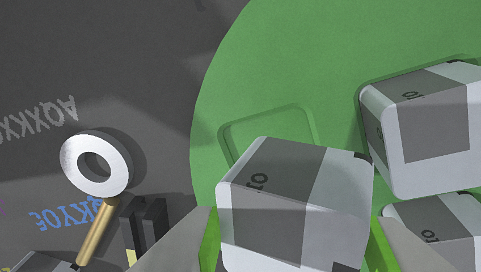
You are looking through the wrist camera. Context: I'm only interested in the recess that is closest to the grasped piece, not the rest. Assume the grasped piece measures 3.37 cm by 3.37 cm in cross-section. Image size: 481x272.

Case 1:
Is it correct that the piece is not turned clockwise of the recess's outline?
No
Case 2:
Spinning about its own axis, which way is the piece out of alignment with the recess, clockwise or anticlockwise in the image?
It's out clockwise.
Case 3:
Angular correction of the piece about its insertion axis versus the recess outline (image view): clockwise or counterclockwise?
counterclockwise
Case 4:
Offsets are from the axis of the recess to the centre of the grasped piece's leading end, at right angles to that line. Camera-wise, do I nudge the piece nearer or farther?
farther
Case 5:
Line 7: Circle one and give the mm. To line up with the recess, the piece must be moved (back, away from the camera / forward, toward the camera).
Back, away from the camera, 2.3 mm
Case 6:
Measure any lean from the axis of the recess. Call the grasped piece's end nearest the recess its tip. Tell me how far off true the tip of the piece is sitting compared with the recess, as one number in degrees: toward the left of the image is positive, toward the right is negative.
-18°
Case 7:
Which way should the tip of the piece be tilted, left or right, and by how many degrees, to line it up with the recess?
Left, 18 degrees
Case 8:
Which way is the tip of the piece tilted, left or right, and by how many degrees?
Right, 18 degrees
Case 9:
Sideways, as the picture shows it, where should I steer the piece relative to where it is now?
Further left
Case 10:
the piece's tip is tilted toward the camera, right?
yes
